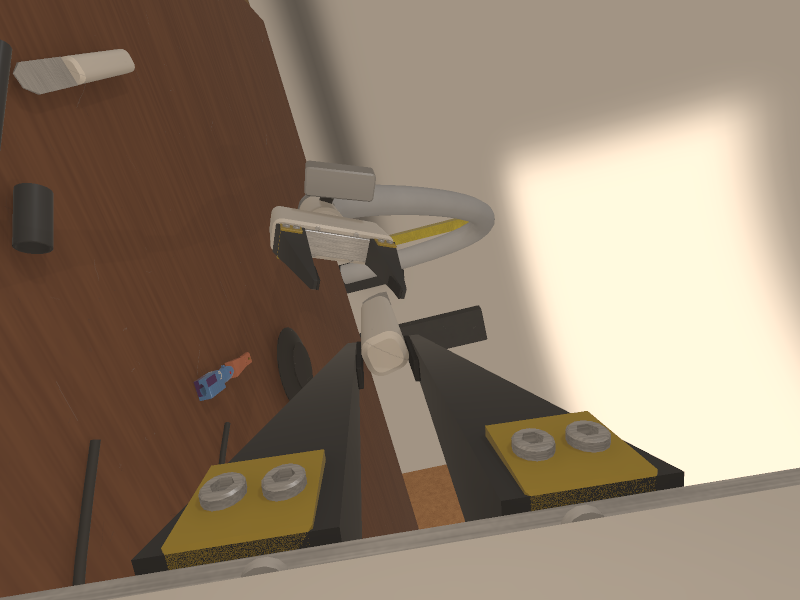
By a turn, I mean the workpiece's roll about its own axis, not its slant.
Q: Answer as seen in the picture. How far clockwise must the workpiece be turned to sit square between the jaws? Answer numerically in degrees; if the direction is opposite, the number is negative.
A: 18
